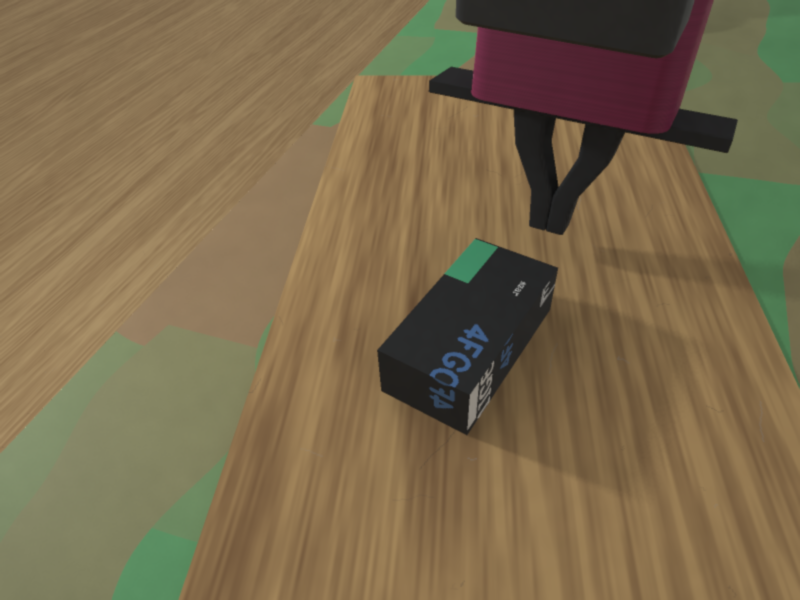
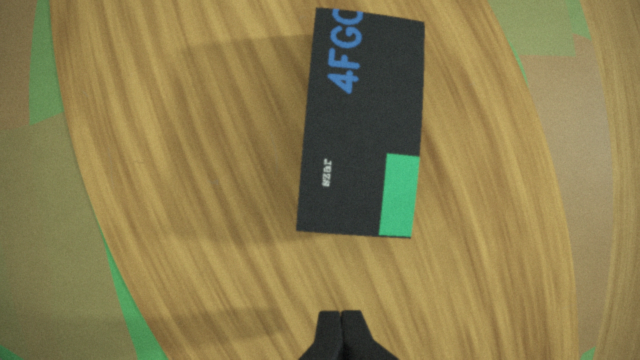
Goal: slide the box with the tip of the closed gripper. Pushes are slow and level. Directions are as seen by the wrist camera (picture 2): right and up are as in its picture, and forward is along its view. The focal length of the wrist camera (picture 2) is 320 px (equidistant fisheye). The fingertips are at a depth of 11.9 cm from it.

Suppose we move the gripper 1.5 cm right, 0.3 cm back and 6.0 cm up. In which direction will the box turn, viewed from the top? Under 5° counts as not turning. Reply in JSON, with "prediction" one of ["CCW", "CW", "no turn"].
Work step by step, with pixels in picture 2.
The push goes from [339, 323] to [383, 173].
In picture 2, it goes mostly up.
The center of mass is at [359, 123].
The push's line passes right of the center of mass.
Pushing up, right of the center of mass, turns it counterclockwise.
Answer: {"prediction": "CCW"}
